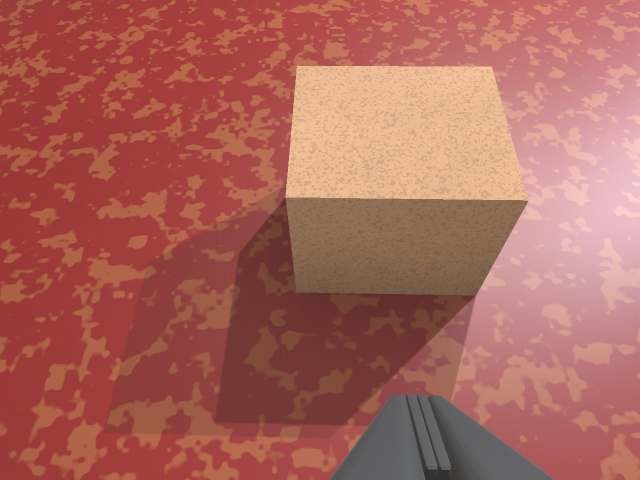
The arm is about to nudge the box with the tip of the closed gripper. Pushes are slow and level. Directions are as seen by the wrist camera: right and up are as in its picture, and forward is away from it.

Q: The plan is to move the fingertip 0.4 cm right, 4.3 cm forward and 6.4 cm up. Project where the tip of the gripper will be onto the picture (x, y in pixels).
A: (400, 188)

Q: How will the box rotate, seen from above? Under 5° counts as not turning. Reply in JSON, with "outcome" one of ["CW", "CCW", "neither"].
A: {"outcome": "neither"}

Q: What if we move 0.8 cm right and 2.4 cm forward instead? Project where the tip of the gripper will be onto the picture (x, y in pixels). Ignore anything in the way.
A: (424, 392)

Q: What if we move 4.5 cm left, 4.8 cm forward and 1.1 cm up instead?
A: (261, 338)

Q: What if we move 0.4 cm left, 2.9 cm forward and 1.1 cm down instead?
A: (385, 424)

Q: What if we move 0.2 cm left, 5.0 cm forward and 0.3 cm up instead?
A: (380, 361)
